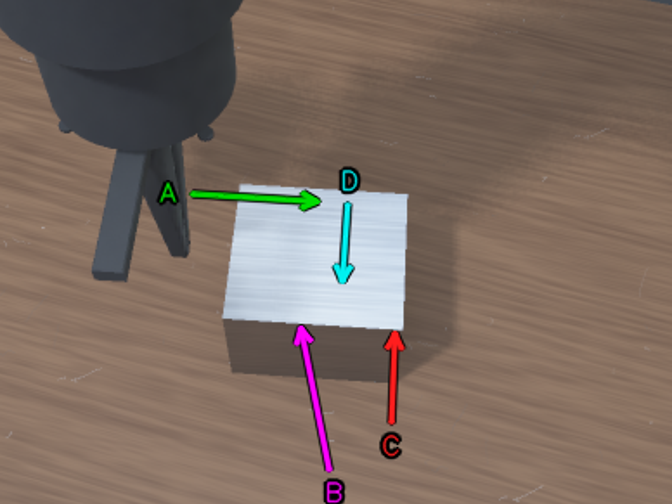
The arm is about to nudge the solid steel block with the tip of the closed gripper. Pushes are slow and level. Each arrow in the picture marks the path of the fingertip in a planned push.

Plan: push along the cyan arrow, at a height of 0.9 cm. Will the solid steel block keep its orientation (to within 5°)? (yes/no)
no
